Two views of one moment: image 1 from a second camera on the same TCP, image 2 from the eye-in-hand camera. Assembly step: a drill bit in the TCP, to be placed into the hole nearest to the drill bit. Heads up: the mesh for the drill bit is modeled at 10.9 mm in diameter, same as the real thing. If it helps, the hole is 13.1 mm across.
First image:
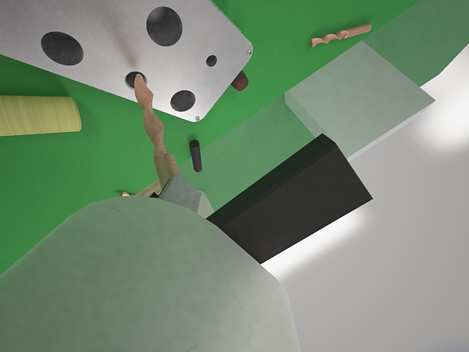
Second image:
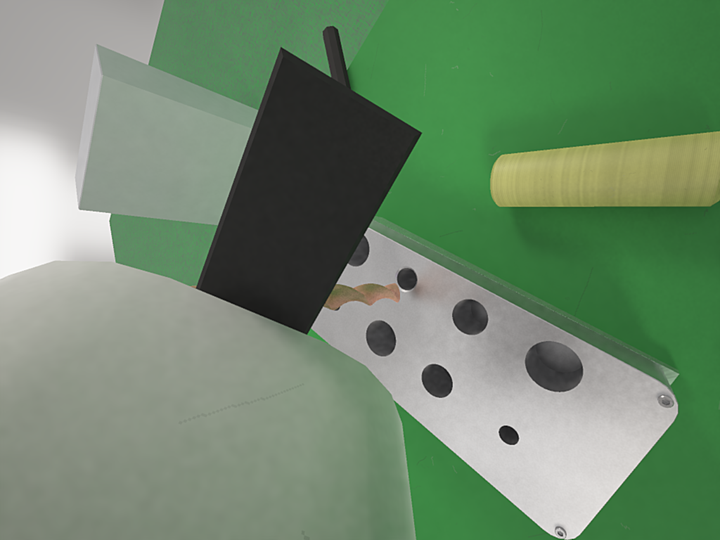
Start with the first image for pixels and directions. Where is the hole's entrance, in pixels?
[136, 81]
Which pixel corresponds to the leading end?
[140, 81]
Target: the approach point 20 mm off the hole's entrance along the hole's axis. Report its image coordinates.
[143, 99]
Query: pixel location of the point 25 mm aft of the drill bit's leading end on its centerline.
[148, 107]
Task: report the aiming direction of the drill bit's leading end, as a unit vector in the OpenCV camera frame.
[-0.39, -0.83, 0.40]
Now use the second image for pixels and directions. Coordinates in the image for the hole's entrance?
[405, 279]
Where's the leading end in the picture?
[396, 292]
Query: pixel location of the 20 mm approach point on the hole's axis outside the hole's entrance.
[386, 281]
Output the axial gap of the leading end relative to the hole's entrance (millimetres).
10.3
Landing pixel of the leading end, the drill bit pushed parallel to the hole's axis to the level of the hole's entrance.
[405, 291]
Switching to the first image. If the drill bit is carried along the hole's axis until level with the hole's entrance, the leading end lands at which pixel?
[136, 71]
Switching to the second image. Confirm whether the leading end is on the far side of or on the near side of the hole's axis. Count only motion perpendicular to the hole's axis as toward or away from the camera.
far side
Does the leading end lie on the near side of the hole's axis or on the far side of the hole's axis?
far side
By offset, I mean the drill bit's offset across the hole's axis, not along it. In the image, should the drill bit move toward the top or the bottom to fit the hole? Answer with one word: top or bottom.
top
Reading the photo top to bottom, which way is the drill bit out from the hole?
Toward the bottom
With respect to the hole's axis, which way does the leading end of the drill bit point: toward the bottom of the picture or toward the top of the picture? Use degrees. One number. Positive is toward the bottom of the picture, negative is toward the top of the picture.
3.2
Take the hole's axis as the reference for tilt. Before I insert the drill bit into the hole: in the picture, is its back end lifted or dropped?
Lifted
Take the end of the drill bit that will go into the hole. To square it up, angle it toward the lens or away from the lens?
Toward the lens
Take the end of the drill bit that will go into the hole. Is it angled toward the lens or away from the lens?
Away from the lens
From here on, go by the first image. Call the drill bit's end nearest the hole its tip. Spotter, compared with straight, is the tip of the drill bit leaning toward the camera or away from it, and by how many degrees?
Toward the camera, 2.7°
